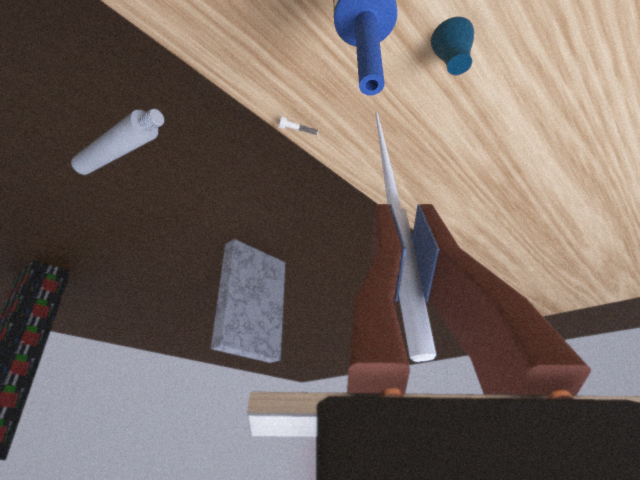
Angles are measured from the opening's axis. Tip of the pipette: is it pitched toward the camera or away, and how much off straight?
Toward, 5°
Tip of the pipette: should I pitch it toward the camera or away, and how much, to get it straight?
Away, 5°
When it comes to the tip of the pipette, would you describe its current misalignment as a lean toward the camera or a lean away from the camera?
Toward
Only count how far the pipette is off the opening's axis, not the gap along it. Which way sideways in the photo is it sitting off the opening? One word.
right
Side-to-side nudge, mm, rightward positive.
-0.9 mm
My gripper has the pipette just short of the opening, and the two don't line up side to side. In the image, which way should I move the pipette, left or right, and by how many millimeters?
Left, 0.9 mm
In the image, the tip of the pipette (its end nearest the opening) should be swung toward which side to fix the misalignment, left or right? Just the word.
right
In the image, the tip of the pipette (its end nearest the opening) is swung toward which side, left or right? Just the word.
left
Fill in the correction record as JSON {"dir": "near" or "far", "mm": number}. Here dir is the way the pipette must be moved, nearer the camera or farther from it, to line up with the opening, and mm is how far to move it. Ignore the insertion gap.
{"dir": "far", "mm": 3.8}
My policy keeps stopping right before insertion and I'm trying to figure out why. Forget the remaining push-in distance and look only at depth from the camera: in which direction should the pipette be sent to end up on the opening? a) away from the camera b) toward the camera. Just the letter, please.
a
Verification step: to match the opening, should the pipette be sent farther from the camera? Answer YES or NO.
YES
